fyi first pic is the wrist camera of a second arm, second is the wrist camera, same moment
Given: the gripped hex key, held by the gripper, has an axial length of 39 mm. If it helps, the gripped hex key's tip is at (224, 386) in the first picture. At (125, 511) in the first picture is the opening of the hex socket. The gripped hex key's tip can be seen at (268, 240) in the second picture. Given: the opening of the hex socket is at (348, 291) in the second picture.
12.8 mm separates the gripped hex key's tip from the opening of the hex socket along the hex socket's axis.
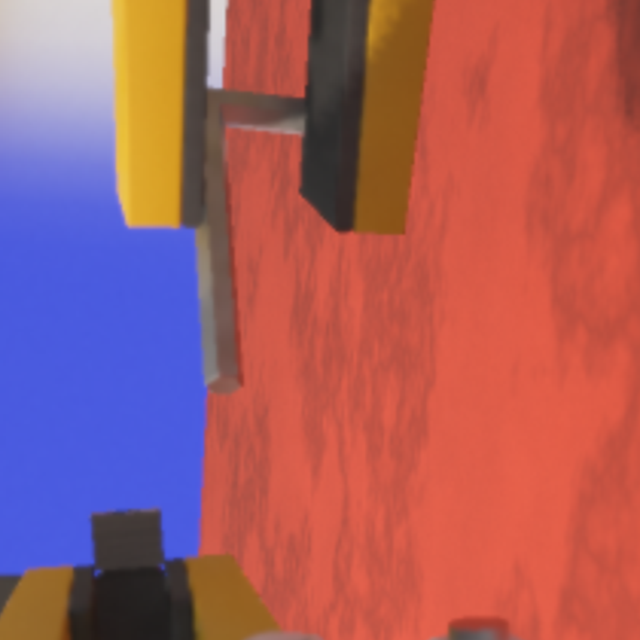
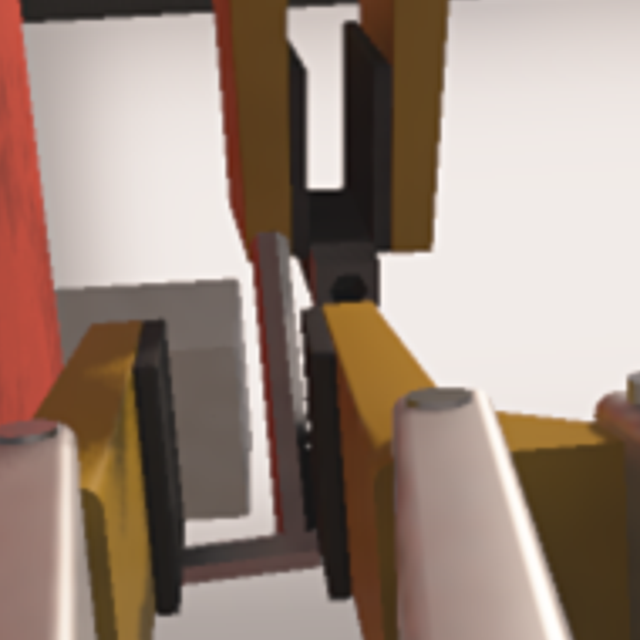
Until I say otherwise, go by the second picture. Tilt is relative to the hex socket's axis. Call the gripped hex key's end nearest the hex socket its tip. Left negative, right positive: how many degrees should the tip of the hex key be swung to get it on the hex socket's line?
-11°
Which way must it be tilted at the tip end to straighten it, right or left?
left
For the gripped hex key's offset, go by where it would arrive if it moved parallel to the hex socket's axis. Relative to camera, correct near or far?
Far
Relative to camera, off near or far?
Near
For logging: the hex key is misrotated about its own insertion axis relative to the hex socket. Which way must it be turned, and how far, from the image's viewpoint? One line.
clockwise 10 degrees
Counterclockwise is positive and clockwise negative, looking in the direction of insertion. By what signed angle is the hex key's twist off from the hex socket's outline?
+10°
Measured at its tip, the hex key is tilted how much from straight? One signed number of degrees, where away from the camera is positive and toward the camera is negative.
-29°
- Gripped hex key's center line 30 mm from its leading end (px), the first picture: (208, 153)
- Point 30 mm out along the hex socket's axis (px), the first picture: (104, 235)
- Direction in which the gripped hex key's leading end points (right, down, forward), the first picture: [0.07, 0.91, -0.40]
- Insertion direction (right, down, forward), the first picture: [0.07, 0.99, 0.13]
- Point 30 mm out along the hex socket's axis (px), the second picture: (396, 419)
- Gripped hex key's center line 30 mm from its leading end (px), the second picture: (292, 489)
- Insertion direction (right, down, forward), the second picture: [-0.16, -0.50, 0.85]
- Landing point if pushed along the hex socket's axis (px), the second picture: (254, 193)
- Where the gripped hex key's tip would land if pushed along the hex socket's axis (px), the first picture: (232, 510)
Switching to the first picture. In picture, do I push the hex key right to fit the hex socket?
No
